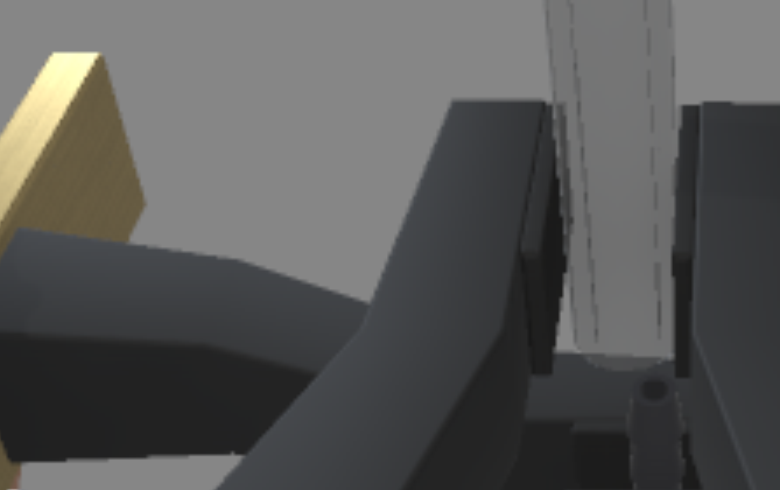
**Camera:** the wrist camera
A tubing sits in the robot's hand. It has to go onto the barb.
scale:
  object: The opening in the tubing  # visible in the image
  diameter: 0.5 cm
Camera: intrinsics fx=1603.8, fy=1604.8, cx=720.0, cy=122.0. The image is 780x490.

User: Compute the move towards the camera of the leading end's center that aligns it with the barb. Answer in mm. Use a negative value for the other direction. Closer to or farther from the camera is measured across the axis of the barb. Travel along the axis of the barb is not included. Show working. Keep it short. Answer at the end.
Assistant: Leading end at [628, 334], barb at [654, 389]
Gap along the axis ≈ 7.6 mm
Pushed straight on, it lands at [631, 405]
Its miss has a component of 14.2 px closer to the camera
Scale that way ≈ 9.29 px/mm
Offset = 14.2 / 9.29 = 1.5 mm
So: -1.5

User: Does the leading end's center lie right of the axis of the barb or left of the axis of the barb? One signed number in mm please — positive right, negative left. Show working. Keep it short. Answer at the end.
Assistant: Leading end at [628, 334], barb at [654, 389]
Gap along the axis ≈ 7.6 mm
Pushed straight on, it lands at [631, 405]
Its miss has a component of 23.1 px left
Scale that way ≈ 12.75 px/mm
Offset = 23.1 / 12.75 = 1.8 mm
So: -1.8

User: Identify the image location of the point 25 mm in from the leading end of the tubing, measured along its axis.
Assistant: [611, 58]

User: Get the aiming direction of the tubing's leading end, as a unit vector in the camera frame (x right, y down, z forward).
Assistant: [0.01, 0.81, 0.59]

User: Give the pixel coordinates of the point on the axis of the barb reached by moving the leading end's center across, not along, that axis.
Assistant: [651, 319]

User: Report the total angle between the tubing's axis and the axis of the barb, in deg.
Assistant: 1 degree
